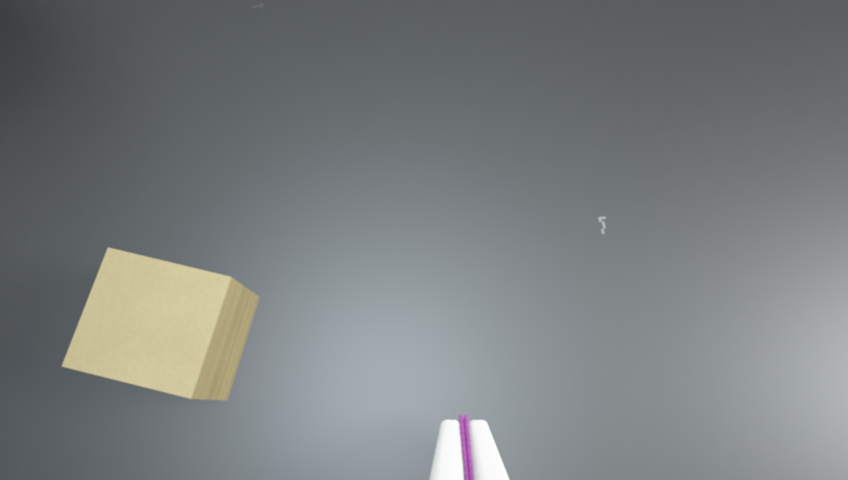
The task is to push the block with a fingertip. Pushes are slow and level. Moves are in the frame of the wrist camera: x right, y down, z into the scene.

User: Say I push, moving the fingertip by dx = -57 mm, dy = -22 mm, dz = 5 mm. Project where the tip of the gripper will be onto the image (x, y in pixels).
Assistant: [210, 342]

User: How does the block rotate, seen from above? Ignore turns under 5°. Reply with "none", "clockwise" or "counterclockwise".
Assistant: none

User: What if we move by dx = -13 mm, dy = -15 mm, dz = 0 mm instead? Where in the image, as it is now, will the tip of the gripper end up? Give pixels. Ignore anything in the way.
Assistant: [403, 377]
